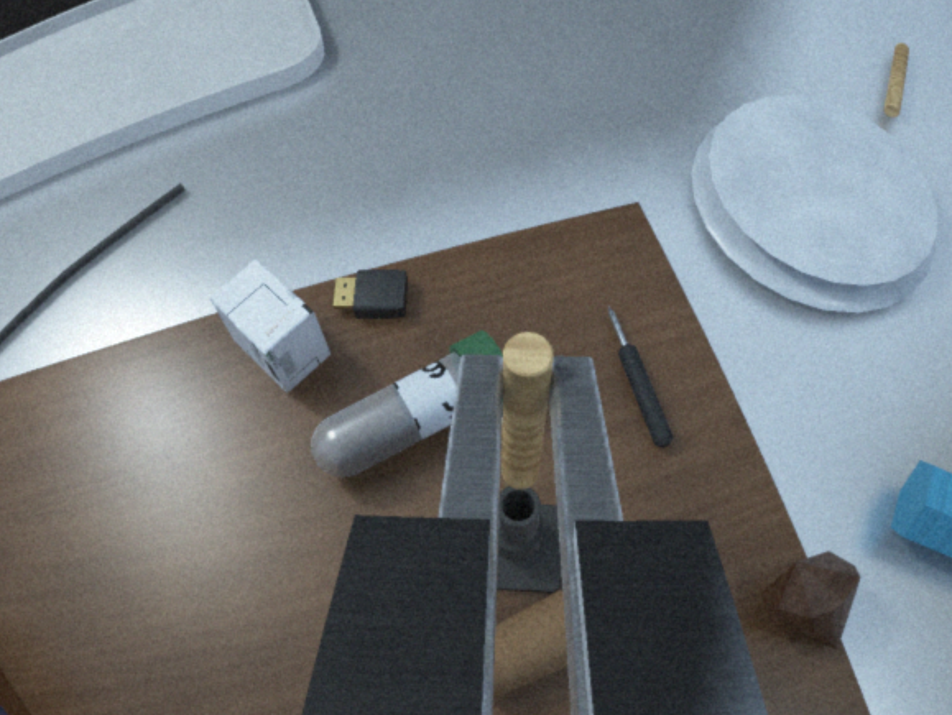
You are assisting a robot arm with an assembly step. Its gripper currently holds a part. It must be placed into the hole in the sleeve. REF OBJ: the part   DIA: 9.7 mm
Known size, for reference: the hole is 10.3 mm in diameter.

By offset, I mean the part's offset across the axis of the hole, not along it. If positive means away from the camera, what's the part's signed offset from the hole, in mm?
-2 mm
